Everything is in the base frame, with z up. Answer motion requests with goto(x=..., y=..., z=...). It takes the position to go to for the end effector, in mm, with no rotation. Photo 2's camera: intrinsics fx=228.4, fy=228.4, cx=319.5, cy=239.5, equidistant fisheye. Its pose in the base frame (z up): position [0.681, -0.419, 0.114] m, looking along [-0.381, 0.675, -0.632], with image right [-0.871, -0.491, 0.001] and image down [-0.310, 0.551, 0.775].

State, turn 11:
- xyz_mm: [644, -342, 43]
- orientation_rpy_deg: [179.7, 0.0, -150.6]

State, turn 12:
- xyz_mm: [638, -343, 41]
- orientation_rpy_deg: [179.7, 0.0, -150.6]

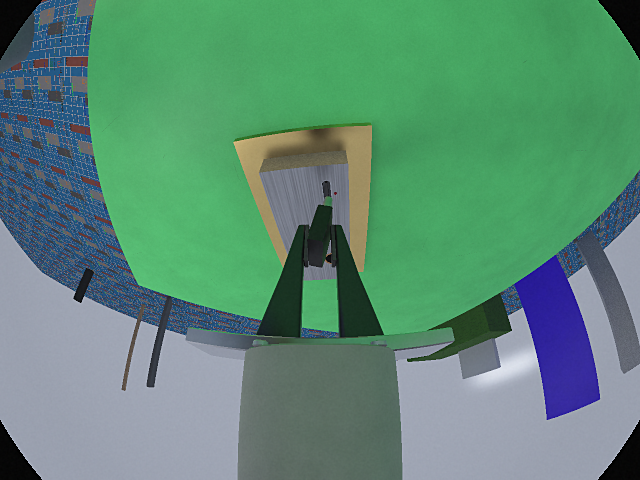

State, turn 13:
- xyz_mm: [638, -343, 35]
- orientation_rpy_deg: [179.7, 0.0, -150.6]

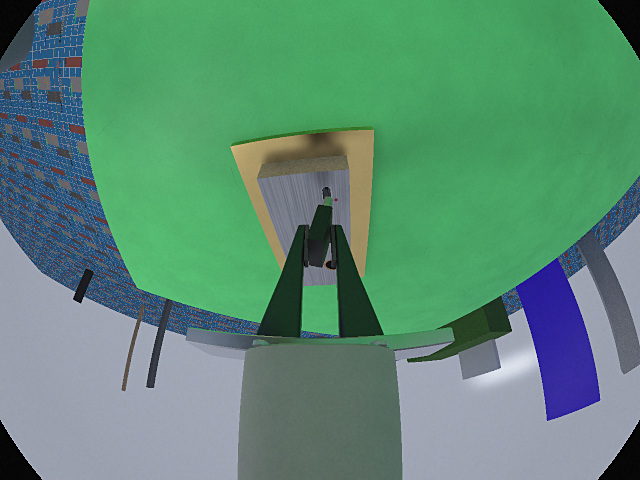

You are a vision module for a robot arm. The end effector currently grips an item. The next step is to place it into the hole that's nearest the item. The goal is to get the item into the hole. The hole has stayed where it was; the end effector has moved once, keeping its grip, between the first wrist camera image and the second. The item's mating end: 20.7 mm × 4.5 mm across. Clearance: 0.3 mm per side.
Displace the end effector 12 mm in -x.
goto(x=626, y=-343, z=35)
